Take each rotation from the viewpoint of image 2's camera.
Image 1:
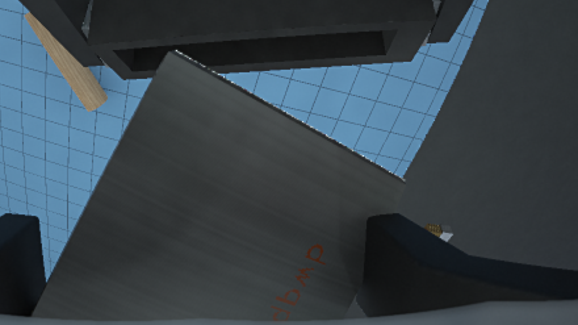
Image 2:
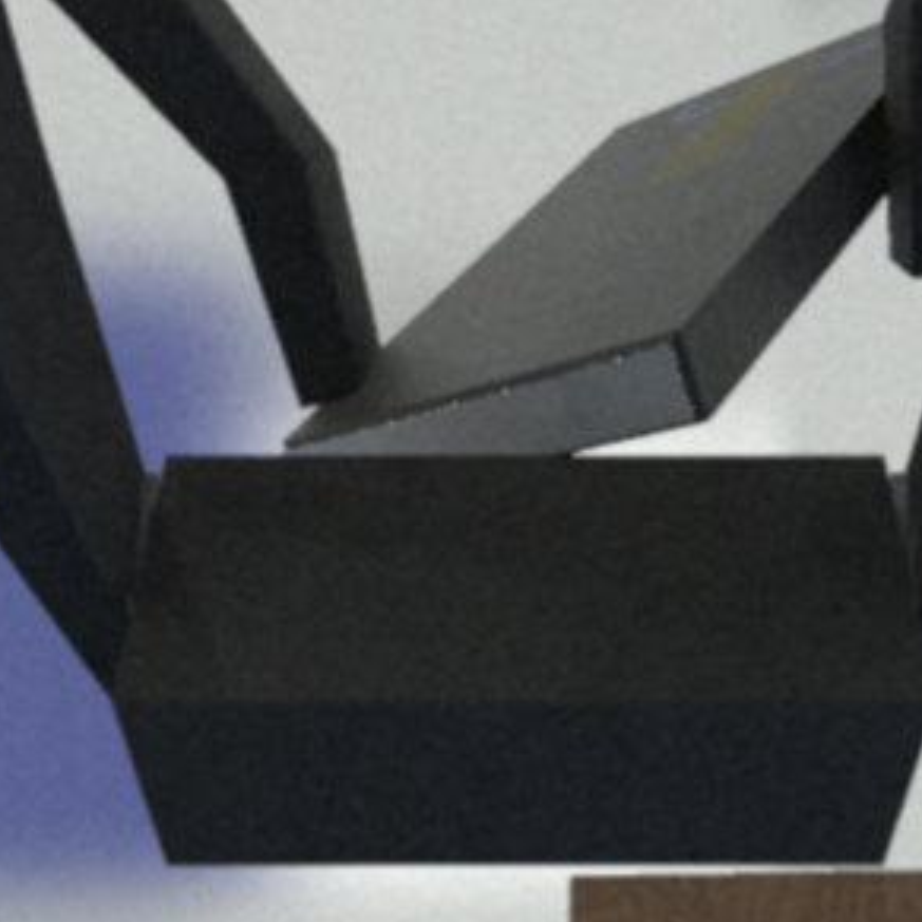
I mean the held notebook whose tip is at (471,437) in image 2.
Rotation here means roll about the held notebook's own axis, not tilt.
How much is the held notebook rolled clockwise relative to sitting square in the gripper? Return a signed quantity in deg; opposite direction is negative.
-14
